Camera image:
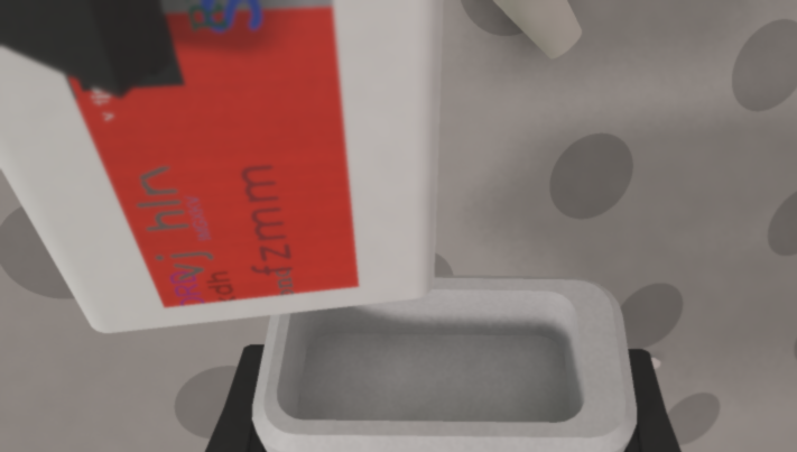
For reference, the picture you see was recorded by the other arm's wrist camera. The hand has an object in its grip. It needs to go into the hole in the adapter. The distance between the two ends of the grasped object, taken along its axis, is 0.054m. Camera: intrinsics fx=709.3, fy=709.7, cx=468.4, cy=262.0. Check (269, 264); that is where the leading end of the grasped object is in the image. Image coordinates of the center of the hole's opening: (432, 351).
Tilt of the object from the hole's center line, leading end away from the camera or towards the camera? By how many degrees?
4° towards

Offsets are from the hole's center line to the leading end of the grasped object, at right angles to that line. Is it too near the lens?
No

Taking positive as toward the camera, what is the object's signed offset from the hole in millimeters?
-7.1 mm
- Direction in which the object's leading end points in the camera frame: [-0.06, 0.66, 0.75]
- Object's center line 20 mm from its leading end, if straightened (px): (232, 155)
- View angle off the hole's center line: 30°
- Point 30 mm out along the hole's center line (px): (428, 224)
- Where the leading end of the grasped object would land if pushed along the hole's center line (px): (295, 338)

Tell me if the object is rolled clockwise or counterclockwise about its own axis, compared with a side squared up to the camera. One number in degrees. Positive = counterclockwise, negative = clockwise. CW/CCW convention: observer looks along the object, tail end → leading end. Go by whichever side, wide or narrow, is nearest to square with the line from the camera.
-9

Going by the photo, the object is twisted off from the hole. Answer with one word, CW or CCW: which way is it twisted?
CCW

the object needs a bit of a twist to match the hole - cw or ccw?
cw
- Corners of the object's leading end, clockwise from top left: (122, 234), (407, 208), (423, 295), (105, 331)
